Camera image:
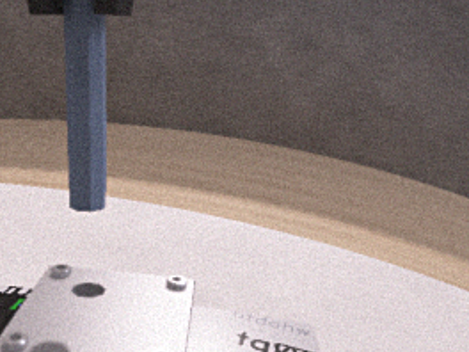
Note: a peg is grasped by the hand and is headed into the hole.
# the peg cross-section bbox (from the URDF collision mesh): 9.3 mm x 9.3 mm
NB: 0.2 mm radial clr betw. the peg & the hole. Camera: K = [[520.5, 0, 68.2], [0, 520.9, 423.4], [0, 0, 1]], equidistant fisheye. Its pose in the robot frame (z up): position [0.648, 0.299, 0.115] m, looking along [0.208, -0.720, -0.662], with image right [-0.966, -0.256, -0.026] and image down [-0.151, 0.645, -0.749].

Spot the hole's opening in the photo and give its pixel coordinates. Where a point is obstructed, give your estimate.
x=88, y=289
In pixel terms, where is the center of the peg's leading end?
x=87, y=206
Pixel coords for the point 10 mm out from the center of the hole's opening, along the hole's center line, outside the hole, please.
x=88, y=258
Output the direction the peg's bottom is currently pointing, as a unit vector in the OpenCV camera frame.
[0.03, 0.75, 0.66]
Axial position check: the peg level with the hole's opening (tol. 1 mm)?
No
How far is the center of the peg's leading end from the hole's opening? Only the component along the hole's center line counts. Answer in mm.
25.7 mm
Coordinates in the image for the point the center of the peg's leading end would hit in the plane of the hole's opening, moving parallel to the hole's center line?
x=88, y=289
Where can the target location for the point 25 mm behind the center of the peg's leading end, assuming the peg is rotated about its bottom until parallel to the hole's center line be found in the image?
x=86, y=116
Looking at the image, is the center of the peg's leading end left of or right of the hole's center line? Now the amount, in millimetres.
0.0 mm
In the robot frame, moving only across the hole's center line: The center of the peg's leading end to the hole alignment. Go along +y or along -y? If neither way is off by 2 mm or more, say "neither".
neither
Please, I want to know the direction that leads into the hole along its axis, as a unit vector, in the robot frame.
[0.00, 0.00, -1.00]
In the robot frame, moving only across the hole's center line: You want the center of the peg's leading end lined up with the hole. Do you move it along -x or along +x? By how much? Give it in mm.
0.0 mm
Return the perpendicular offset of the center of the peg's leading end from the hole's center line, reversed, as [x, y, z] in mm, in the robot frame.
[0.0, 0.1, 0.0]
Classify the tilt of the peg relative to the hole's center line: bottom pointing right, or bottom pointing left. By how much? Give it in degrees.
0 degrees
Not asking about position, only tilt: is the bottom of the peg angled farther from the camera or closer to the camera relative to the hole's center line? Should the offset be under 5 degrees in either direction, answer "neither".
neither
